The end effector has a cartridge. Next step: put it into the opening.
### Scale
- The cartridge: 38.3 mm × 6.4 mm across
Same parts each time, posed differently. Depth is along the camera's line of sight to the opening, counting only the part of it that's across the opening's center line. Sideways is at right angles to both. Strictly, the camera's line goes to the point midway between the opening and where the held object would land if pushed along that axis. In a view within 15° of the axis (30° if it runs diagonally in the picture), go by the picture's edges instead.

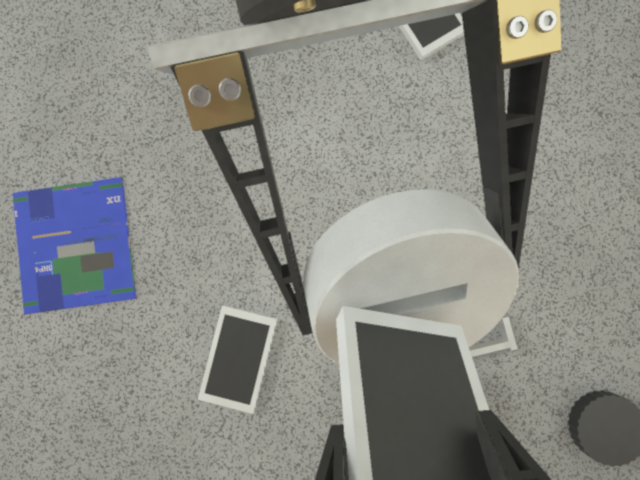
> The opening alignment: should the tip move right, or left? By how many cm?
right, 0.34 cm

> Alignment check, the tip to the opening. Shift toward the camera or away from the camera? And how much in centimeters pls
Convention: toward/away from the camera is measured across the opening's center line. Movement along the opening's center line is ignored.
toward, 0.24 cm

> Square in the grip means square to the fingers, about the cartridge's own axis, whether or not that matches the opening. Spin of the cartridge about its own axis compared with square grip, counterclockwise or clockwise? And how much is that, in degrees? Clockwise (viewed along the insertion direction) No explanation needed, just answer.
clockwise, 25°

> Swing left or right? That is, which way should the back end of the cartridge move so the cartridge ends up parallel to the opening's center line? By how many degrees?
right, 8°
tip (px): [399, 322]
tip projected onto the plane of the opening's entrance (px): [396, 314]

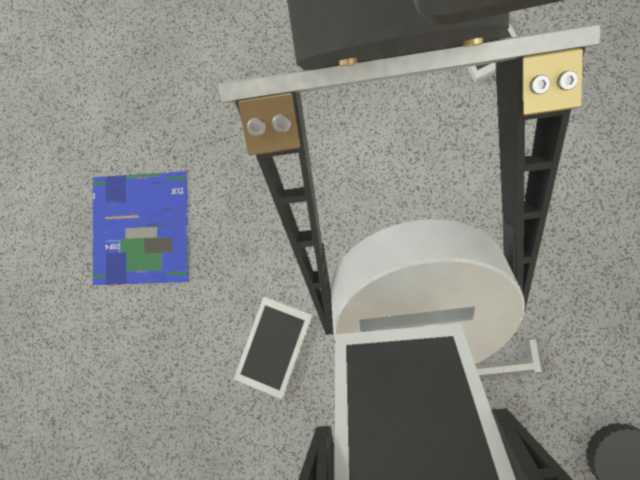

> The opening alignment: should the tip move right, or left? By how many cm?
right, 0.71 cm

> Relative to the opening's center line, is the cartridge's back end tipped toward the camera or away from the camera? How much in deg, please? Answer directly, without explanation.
toward, 11°

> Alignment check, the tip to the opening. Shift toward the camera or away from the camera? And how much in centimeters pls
away, 0.96 cm

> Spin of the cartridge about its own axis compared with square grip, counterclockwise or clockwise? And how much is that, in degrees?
0°

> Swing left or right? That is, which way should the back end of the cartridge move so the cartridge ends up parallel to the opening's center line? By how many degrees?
right, 1°
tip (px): [397, 336]
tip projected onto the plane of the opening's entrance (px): [391, 306]

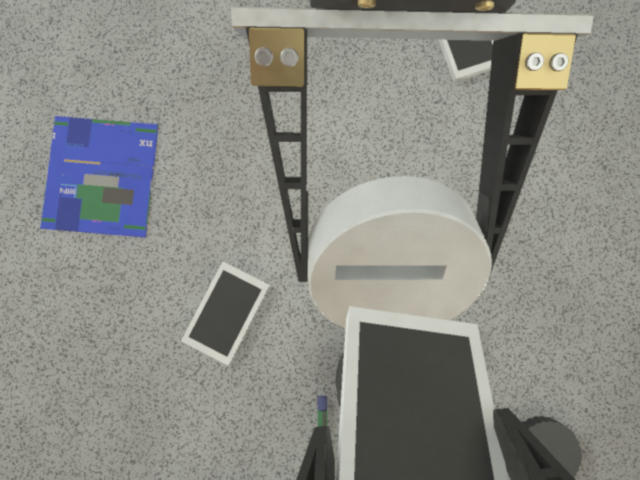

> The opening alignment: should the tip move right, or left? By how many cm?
left, 0.31 cm

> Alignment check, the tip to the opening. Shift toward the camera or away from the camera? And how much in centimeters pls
away, 0.59 cm

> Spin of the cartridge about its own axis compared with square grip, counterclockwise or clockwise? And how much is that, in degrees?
clockwise, 14°

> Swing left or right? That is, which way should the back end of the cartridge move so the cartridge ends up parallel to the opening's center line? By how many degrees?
right, 7°
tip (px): [410, 321]
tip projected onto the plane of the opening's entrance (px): [396, 259]

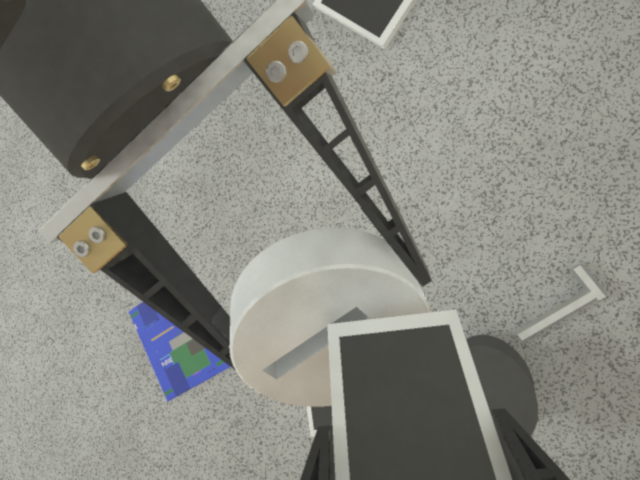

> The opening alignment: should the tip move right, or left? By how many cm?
left, 2.48 cm

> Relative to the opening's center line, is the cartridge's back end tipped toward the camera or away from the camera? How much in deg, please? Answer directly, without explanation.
away, 4°

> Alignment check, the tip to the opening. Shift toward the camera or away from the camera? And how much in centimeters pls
away, 0.60 cm

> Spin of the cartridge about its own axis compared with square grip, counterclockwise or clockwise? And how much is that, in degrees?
0°

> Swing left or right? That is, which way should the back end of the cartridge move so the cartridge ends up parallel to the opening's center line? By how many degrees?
right, 8°
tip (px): [391, 323]
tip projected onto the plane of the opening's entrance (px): [387, 312]

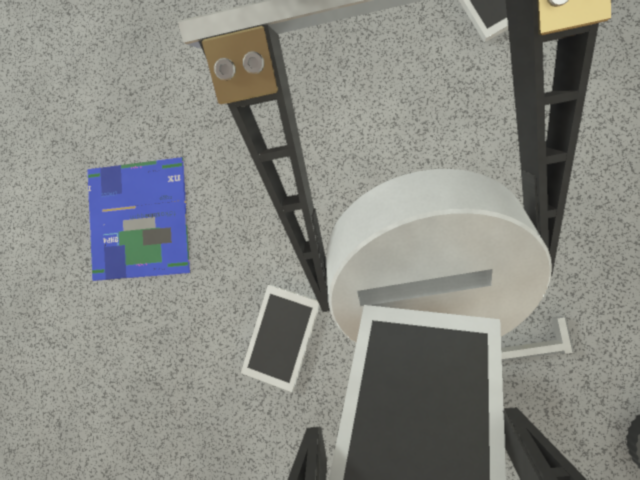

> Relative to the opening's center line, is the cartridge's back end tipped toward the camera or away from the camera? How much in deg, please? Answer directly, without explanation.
away, 2°

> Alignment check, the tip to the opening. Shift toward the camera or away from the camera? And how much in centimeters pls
toward, 0.65 cm

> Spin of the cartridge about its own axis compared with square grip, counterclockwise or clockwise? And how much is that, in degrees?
counterclockwise, 1°

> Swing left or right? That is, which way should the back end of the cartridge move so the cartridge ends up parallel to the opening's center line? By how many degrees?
right, 16°
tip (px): [429, 318]
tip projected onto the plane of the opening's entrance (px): [425, 302]

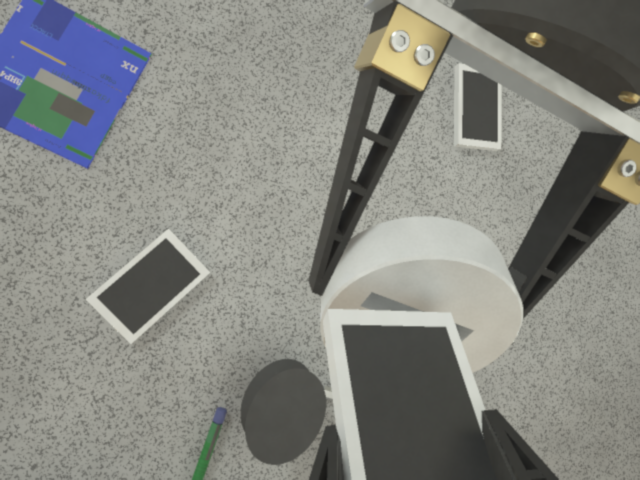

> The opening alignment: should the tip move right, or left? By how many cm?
right, 0.92 cm

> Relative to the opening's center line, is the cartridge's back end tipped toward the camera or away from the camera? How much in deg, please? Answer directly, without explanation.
away, 10°

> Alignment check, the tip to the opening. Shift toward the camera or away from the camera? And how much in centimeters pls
away, 1.21 cm

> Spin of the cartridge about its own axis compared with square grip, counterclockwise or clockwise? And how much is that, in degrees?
clockwise, 20°

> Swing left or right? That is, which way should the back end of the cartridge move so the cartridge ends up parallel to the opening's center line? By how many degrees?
left, 6°
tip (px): [387, 316]
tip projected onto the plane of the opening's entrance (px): [385, 296]

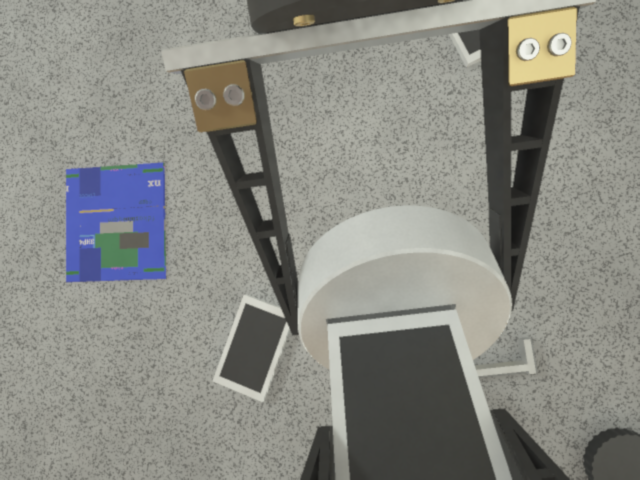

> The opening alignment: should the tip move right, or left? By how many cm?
0.00 cm

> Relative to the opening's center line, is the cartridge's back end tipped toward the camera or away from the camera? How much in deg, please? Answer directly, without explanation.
0°

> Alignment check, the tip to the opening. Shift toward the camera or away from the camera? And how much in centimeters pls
0.00 cm

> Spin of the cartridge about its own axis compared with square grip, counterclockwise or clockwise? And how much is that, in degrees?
0°

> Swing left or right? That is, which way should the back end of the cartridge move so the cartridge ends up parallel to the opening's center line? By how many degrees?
0°
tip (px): [391, 323]
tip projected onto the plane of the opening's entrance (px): [390, 318]

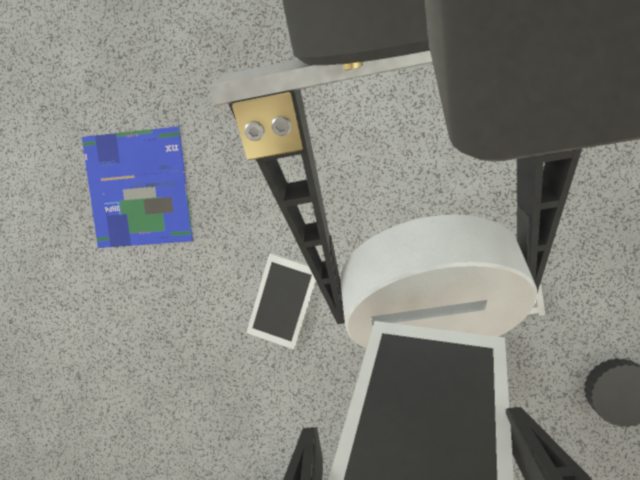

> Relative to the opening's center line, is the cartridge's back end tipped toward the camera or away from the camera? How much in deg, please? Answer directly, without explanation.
toward, 25°

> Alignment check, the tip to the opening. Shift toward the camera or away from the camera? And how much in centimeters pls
away, 1.01 cm

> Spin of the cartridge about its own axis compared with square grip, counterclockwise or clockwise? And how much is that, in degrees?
clockwise, 3°

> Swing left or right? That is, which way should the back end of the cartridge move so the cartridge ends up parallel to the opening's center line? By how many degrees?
right, 14°
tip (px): [436, 336]
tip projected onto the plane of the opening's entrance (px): [427, 298]
